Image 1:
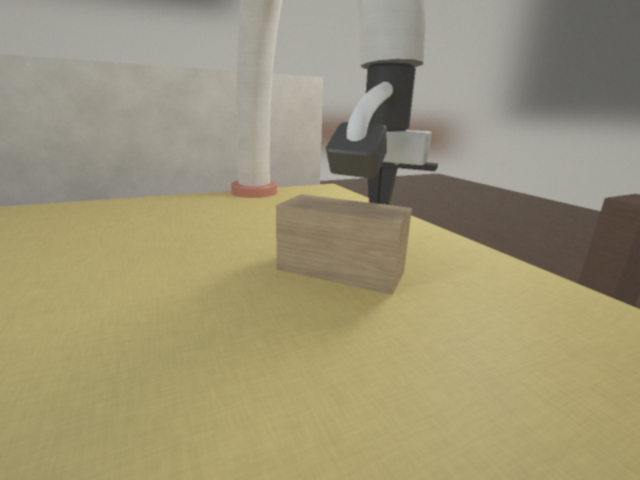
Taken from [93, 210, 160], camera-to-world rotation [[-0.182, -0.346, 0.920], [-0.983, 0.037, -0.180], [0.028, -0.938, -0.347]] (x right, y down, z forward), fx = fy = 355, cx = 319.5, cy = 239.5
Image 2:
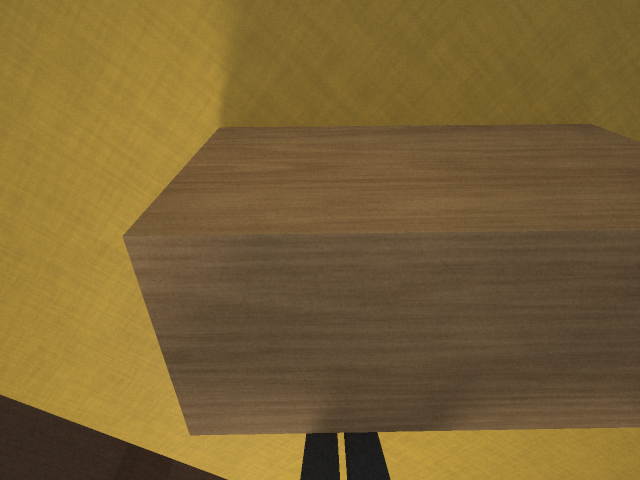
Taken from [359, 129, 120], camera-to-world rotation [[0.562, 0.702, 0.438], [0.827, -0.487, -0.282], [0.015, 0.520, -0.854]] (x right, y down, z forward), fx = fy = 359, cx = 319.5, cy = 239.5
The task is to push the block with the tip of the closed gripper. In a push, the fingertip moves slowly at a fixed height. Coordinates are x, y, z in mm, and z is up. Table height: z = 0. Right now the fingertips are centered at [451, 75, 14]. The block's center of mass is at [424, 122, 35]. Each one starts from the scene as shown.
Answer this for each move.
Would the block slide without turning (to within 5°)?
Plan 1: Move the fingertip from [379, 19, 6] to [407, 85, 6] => Yes.
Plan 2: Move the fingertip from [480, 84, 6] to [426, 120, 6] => Yes.
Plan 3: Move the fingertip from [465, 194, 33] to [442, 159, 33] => Yes.
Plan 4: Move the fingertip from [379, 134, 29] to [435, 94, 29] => No.
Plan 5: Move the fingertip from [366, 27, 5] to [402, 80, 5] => Yes.
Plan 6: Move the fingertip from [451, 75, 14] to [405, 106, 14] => No.
